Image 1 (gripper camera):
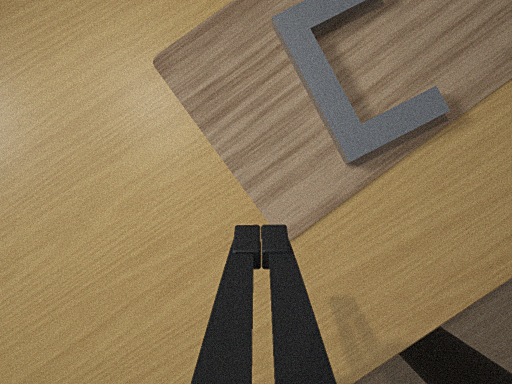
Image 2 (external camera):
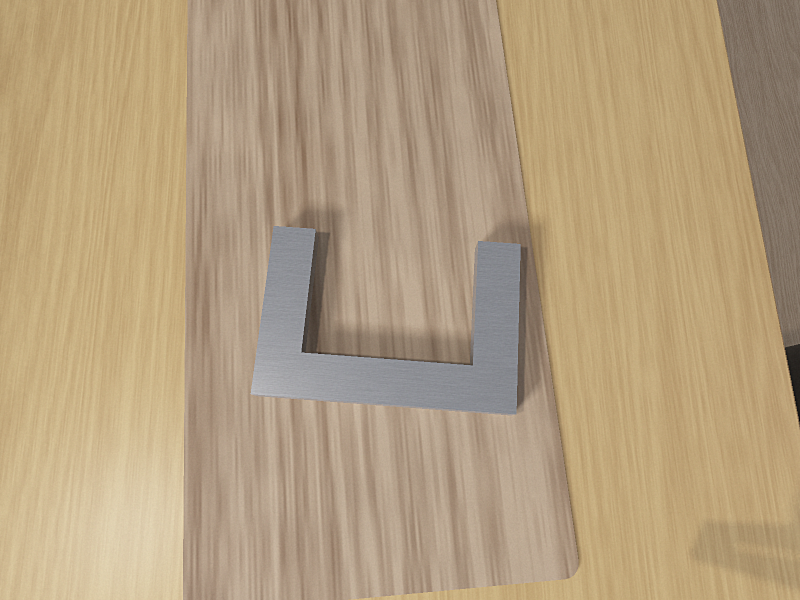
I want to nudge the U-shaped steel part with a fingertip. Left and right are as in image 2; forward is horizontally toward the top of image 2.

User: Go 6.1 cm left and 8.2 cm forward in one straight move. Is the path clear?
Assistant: Yes.
